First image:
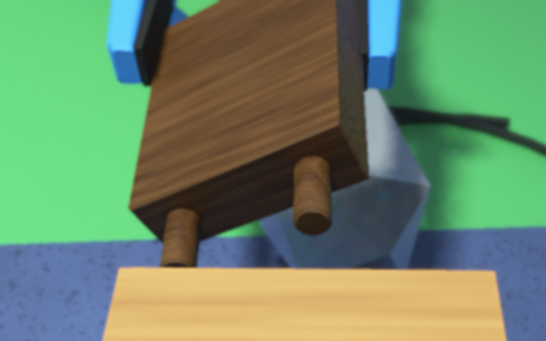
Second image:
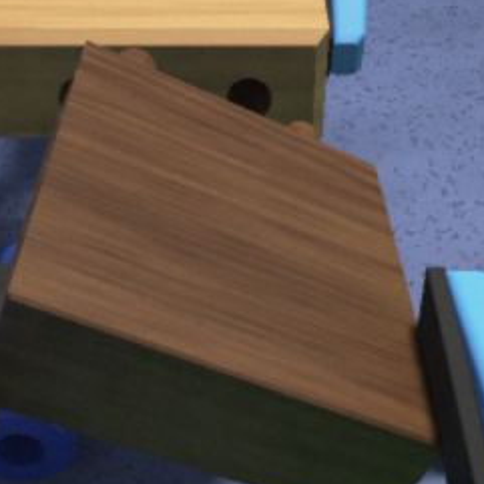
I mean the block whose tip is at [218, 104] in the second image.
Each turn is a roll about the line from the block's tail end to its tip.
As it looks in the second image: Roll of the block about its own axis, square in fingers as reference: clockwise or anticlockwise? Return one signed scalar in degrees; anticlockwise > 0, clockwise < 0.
-25

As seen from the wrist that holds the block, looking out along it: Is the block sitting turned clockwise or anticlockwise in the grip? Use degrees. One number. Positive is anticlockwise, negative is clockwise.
-25
